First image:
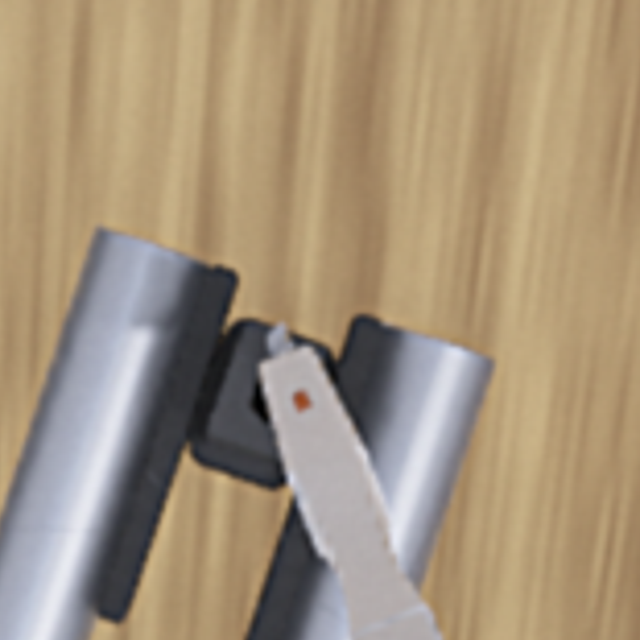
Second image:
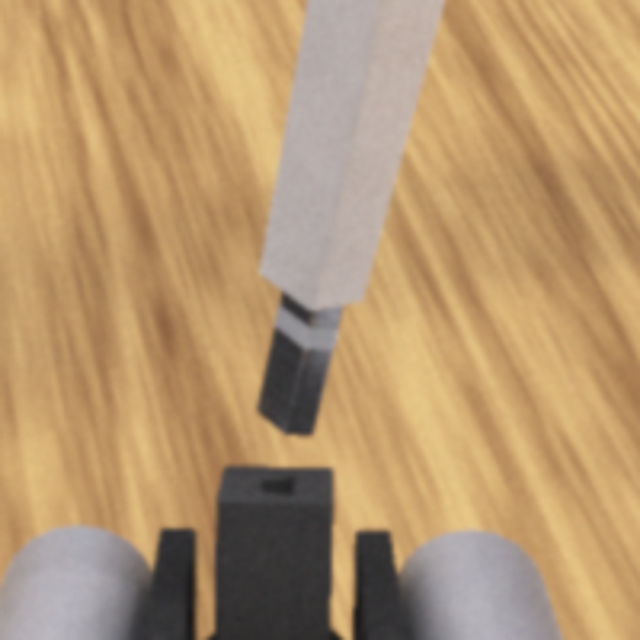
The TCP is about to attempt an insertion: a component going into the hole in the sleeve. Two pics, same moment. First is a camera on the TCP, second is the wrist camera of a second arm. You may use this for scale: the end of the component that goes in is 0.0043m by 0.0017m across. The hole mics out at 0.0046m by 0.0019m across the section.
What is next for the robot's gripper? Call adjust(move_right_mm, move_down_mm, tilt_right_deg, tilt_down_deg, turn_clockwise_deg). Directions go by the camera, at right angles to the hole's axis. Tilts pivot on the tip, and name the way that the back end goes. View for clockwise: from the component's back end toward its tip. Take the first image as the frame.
adjust(-1.0, 2.8, -4, -21, 42)
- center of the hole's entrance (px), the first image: (267, 390)
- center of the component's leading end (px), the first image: (283, 351)
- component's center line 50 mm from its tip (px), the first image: (374, 586)
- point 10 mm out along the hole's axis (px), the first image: (272, 380)
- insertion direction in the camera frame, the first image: [-0.15, 0.04, 0.99]
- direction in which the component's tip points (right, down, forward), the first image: [-0.21, -0.31, 0.93]
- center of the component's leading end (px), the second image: (280, 420)
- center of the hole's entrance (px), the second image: (277, 484)
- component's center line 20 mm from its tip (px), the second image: (352, 103)
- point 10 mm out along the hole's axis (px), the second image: (280, 310)
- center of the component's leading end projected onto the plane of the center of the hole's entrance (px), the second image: (279, 472)
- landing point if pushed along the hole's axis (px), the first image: (281, 354)
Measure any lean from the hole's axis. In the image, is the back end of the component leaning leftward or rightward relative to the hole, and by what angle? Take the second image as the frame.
Rightward, 10°
